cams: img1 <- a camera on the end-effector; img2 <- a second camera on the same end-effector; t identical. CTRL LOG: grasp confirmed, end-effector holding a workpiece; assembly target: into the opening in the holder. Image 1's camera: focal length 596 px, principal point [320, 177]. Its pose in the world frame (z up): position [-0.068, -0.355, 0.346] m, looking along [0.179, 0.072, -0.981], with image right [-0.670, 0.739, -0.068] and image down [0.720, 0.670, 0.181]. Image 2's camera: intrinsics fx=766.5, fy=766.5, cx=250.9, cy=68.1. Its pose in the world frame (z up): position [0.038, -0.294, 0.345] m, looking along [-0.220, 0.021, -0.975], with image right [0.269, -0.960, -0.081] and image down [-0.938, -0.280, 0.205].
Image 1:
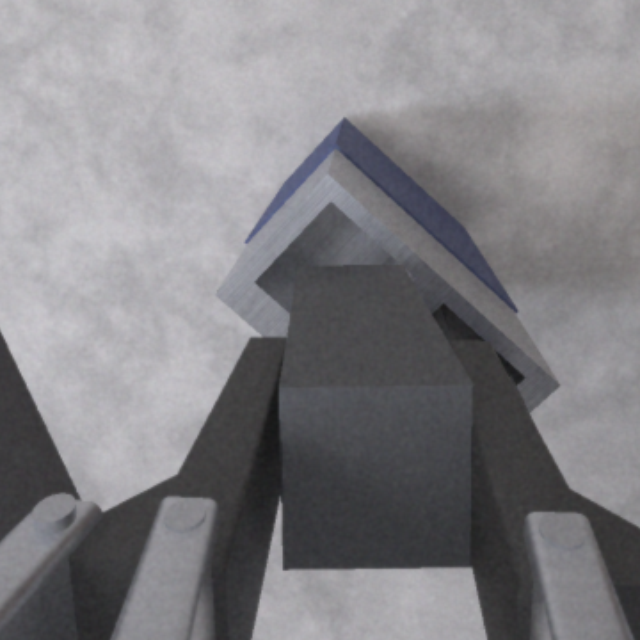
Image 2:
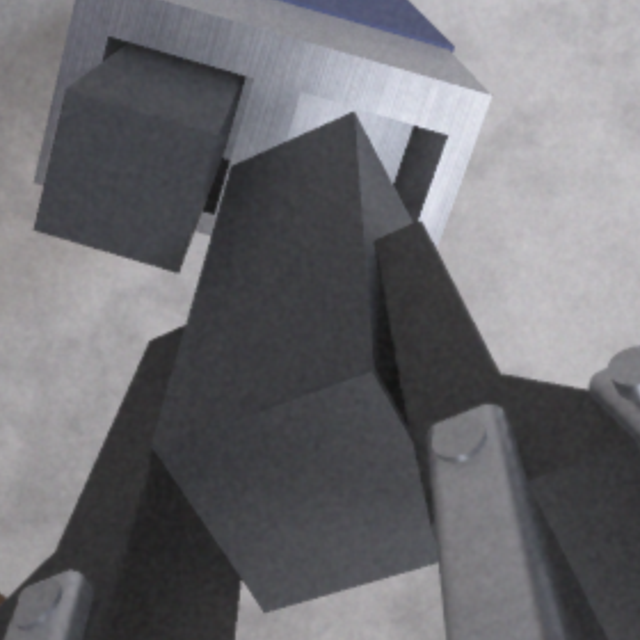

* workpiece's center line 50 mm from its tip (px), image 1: [364, 400]
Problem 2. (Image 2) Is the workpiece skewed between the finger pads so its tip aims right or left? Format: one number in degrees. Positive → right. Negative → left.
4.5
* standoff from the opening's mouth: 13.5 mm
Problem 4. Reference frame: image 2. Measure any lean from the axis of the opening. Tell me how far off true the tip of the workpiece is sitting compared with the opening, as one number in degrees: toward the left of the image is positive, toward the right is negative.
-1.7°
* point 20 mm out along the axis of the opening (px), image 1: [331, 307]
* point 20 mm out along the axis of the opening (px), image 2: [356, 218]
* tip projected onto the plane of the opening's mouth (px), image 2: [322, 172]
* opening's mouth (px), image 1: [334, 280]
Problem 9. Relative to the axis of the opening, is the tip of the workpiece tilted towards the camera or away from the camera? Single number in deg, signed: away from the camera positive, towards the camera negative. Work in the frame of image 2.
-6.4
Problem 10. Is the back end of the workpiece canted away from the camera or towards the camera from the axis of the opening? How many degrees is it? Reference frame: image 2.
away, 6.4°
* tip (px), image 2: [322, 194]
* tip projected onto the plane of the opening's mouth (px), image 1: [351, 297]
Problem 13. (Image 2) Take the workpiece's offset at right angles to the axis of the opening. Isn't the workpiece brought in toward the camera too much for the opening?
Yes
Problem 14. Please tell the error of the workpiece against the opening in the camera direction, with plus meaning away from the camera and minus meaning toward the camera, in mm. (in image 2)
-2.9 mm
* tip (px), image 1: [350, 315]
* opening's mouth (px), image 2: [352, 182]
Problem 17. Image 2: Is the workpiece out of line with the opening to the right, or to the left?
left
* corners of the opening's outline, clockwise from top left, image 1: [330, 201], [416, 278], [337, 356], [253, 282]
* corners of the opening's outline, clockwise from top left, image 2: [301, 92], [448, 135], [400, 270], [259, 228]
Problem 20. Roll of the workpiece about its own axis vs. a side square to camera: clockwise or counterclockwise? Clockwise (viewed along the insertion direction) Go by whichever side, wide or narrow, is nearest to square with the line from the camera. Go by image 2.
counterclockwise
